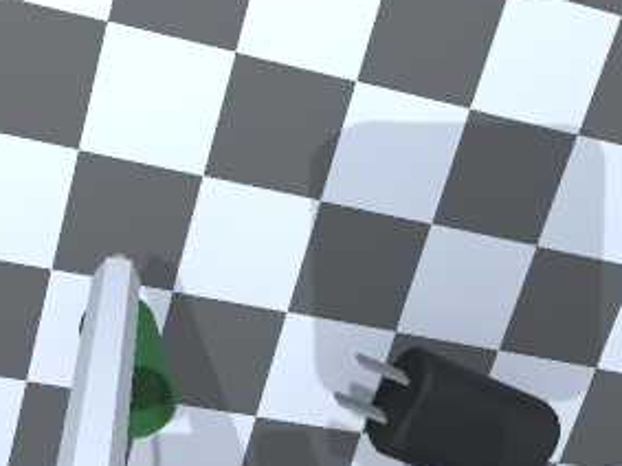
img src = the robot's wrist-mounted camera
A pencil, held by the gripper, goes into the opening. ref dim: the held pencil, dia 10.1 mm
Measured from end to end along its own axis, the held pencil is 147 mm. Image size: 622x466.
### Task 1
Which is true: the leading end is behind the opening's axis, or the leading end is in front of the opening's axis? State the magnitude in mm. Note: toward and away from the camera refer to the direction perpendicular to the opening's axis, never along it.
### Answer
38 mm in front
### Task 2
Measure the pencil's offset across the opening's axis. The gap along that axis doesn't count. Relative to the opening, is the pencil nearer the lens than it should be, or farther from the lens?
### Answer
Nearer
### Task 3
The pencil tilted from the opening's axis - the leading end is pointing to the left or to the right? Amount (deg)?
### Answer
8 degrees right
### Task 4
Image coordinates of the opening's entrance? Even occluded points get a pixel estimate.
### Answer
[135, 400]
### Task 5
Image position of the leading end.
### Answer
[120, 254]
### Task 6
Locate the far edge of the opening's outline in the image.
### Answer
[143, 432]
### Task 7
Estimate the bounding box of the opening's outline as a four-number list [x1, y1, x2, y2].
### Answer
[97, 366, 172, 433]
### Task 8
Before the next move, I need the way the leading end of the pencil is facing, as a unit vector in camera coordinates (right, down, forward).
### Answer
[-0.04, -0.39, 0.92]
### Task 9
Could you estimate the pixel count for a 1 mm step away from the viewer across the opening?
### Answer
3.8
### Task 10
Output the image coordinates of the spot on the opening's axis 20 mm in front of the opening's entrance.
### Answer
[145, 441]
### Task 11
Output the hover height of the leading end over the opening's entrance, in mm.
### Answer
3
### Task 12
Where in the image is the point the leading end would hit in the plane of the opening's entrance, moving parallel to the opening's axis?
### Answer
[118, 249]
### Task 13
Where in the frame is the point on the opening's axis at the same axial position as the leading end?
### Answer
[136, 406]
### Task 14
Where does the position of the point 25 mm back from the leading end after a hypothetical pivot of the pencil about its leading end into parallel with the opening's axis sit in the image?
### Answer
[132, 296]
